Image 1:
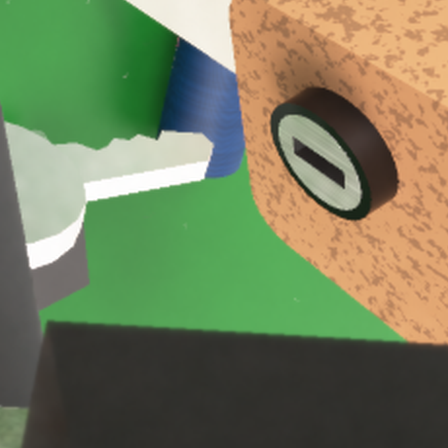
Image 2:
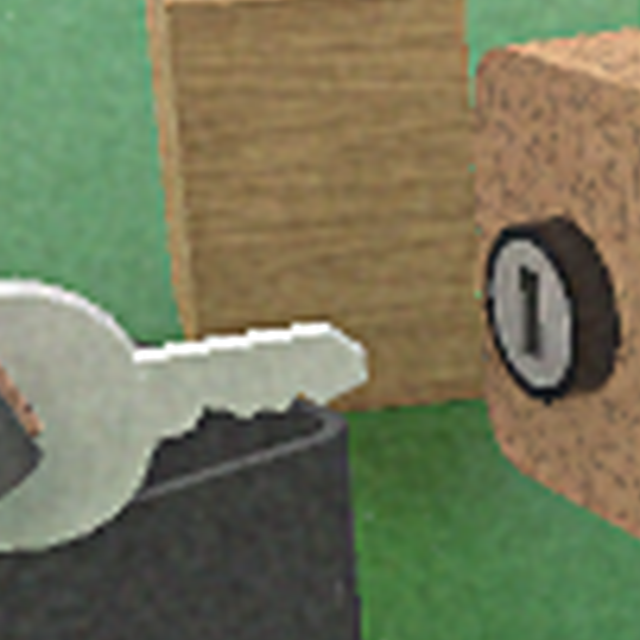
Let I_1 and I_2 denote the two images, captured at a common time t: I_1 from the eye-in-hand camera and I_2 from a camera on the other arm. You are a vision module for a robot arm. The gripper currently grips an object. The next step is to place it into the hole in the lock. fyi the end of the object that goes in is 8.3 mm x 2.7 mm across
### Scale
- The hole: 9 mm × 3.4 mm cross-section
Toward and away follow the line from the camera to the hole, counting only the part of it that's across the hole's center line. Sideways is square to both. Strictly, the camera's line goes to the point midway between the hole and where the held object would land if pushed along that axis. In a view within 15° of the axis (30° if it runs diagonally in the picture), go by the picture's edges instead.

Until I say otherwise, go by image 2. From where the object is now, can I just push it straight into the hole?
Not yet. Swing the object's rear end 3° down in the image and 23° closer to the camera, pivoting on its tip. Shift the object 1.2 mm up in the image and 10.0 mm closer to the camera. Then slide it straight in.
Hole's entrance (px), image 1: (318, 162)
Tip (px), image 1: (205, 147)
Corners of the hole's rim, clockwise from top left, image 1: (292, 135), (344, 171), (345, 189), (294, 153)
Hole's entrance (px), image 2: (531, 314)
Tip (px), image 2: (364, 362)
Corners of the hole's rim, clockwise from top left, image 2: (519, 265), (538, 273), (542, 363), (523, 354)
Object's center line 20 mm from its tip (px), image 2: (152, 395)
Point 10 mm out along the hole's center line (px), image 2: (439, 333)
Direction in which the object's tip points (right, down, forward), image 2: [0.96, -0.17, 0.21]
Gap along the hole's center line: 13.5 mm
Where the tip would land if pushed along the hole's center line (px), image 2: (486, 336)
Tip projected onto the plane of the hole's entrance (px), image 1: (288, 95)
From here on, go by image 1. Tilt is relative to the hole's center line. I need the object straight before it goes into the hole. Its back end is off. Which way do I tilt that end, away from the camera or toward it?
Away from the camera.
